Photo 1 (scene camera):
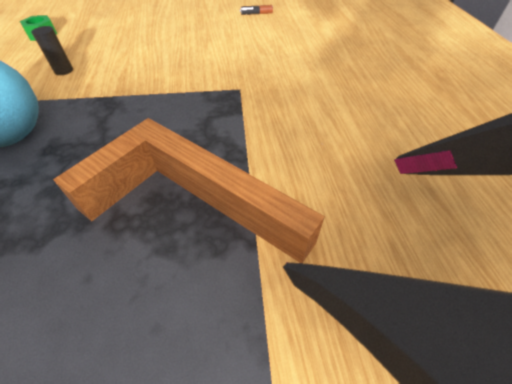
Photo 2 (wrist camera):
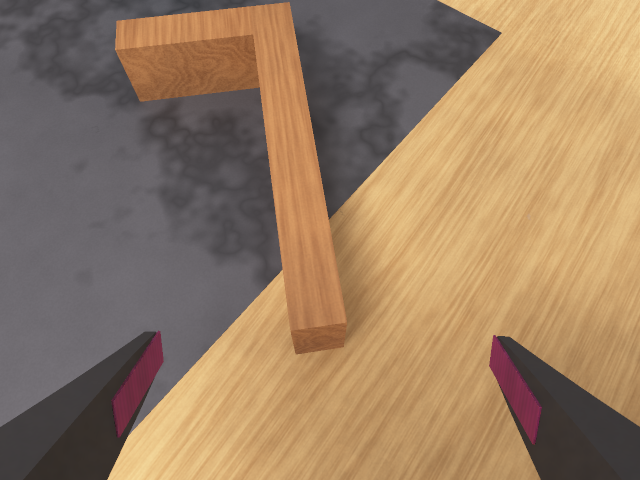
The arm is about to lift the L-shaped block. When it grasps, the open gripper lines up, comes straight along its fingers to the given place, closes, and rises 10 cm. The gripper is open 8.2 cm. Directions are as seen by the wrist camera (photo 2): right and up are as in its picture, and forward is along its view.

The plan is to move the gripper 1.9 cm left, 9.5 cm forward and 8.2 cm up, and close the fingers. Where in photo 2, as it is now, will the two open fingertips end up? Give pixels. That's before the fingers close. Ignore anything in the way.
(189, 115) and (373, 116)

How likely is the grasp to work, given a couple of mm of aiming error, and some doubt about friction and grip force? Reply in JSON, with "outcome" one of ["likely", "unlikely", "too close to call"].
{"outcome": "likely"}

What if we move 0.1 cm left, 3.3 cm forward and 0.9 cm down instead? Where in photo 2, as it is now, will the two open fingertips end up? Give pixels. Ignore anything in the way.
(194, 353) and (452, 356)

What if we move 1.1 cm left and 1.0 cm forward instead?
(132, 338) and (436, 342)
